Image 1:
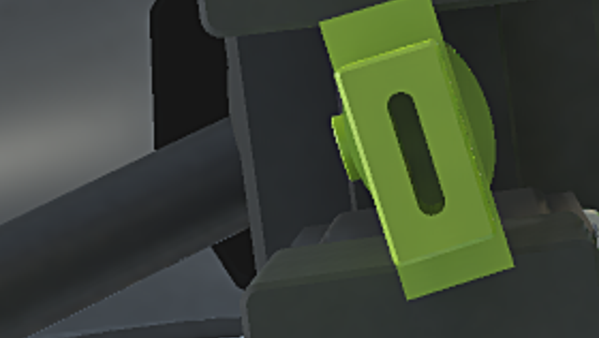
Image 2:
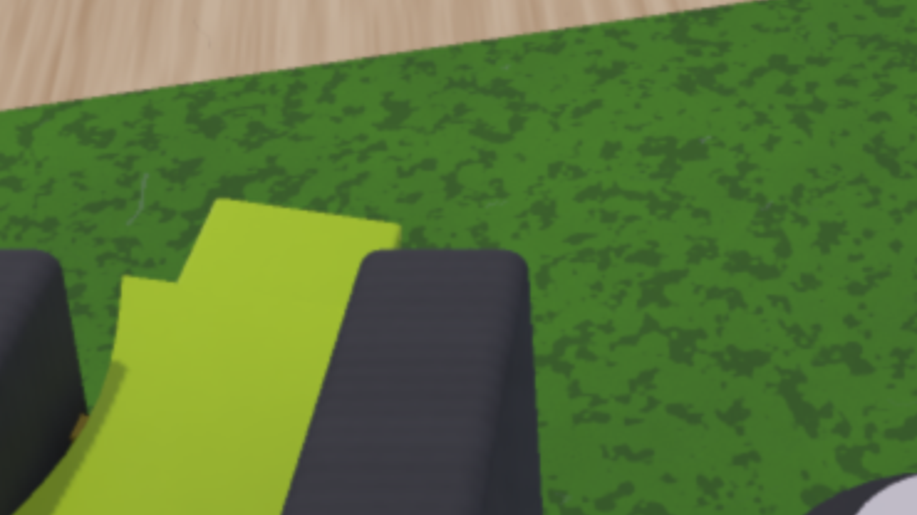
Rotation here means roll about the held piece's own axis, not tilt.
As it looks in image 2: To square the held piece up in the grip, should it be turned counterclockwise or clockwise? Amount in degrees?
Counterclockwise, 10 degrees
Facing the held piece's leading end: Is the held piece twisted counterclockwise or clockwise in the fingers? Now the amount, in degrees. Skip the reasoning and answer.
Counterclockwise, 10 degrees
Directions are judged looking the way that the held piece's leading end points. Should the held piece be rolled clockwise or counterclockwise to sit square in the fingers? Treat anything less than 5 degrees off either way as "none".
Counterclockwise
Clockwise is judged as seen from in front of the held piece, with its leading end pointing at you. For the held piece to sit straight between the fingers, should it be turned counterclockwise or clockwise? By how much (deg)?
Clockwise, 10 degrees
